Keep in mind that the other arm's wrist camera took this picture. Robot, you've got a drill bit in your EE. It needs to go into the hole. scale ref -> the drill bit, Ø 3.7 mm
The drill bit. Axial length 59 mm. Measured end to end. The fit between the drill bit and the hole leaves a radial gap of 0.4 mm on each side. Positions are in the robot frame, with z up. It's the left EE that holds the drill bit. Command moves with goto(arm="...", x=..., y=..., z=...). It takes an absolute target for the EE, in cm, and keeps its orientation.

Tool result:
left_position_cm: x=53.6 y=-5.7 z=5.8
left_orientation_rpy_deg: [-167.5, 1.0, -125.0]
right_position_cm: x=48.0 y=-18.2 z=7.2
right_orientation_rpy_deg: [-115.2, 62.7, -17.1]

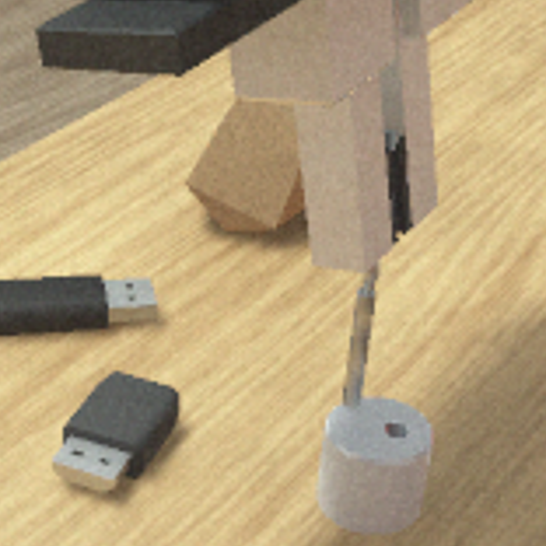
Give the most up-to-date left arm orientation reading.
[-167.5, 1.0, -125.0]

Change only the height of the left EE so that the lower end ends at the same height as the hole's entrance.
goto(arm="left", x=53.6, y=-5.7, z=5.7)
